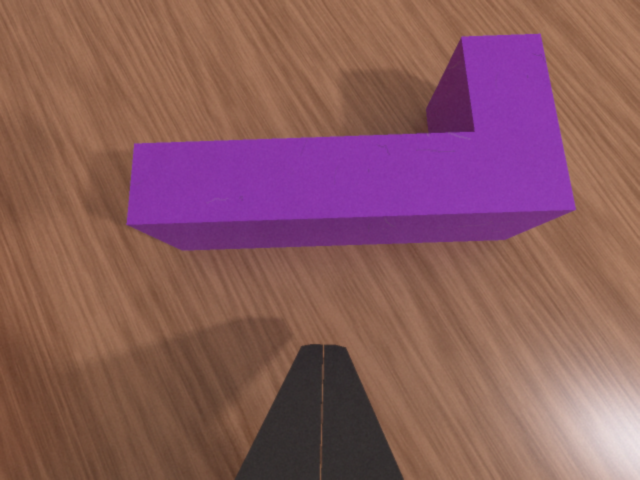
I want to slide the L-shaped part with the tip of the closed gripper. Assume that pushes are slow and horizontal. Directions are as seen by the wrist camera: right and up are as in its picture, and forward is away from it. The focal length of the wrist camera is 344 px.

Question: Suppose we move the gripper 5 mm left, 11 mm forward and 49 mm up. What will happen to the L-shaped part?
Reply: It slides, and turns clockwise by about 25° (seen from above).
